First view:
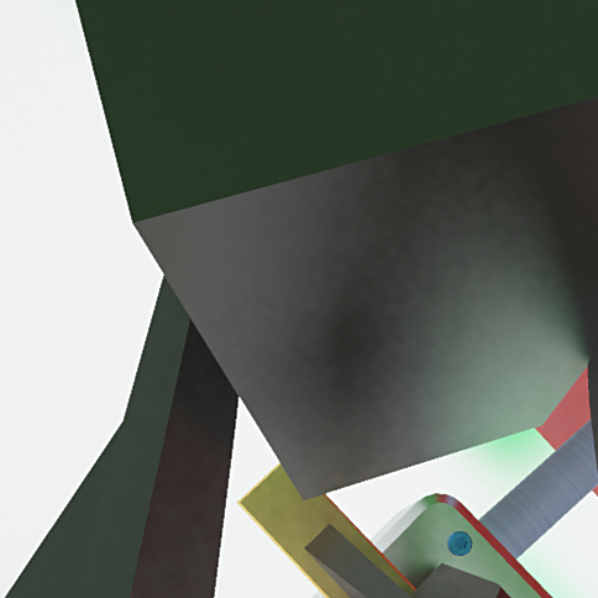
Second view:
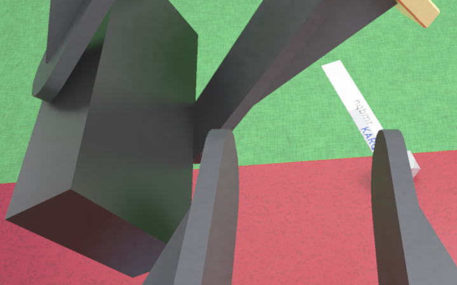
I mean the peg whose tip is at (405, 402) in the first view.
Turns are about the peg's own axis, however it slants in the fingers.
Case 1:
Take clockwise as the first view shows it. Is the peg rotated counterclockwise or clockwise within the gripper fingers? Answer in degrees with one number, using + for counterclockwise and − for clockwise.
18
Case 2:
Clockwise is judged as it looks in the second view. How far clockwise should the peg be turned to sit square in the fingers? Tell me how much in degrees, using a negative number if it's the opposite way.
-18
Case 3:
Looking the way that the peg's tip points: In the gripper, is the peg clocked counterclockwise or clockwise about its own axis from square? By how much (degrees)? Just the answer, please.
counterclockwise, 18°
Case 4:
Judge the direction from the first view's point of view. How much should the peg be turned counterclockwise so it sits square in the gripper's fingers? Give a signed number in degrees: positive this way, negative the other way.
-18
